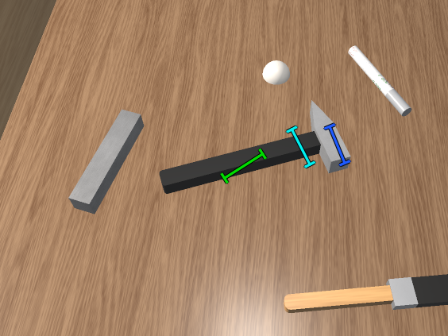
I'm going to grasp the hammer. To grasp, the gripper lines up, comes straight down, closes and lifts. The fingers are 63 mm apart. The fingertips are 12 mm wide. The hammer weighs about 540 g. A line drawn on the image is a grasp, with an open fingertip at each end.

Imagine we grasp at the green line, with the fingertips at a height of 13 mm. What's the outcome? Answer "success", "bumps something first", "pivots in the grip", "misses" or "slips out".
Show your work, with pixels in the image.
Open fingertips: [224, 178] and [262, 153]
Way in: a finger hits the hammer at [259, 147].
Answer: bumps something first
